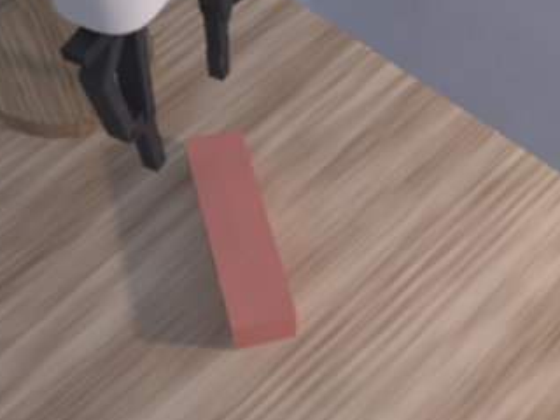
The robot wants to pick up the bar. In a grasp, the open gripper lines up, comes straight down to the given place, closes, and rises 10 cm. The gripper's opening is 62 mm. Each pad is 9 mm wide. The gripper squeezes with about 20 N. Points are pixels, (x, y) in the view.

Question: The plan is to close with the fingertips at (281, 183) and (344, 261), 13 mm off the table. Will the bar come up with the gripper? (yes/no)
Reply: no
